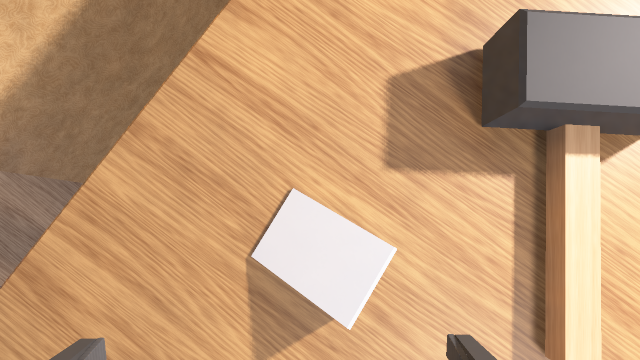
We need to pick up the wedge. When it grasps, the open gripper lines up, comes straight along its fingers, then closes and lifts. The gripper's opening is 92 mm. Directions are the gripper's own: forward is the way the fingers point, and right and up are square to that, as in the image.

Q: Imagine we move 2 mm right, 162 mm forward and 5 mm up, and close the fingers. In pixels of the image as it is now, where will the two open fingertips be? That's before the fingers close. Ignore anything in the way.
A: (230, 198) and (371, 197)

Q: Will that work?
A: No.
